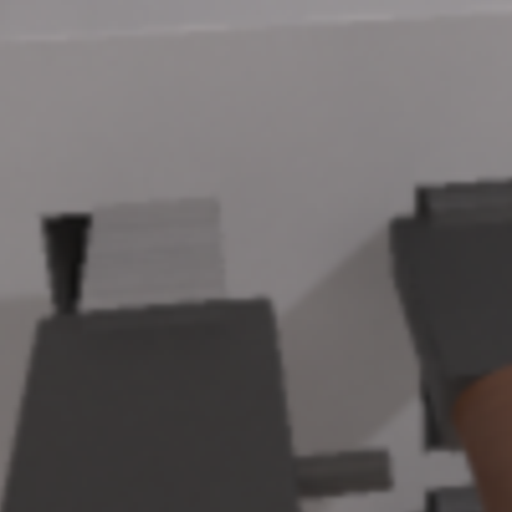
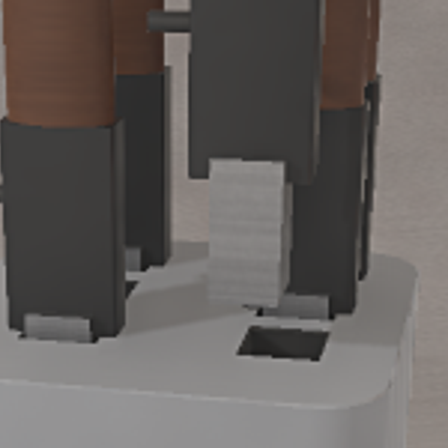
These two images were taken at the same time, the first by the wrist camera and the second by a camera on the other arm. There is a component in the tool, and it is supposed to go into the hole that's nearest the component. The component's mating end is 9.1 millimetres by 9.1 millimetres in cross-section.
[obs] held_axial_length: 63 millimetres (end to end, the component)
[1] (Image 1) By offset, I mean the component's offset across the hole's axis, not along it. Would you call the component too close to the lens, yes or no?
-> Yes
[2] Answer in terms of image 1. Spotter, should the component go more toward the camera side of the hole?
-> No
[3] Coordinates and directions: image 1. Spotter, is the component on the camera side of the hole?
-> Yes
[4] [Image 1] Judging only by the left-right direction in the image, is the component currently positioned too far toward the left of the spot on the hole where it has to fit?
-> No
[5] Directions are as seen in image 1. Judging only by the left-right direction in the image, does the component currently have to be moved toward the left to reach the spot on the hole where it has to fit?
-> Yes
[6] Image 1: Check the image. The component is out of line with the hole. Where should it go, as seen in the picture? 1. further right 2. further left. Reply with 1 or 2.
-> 2
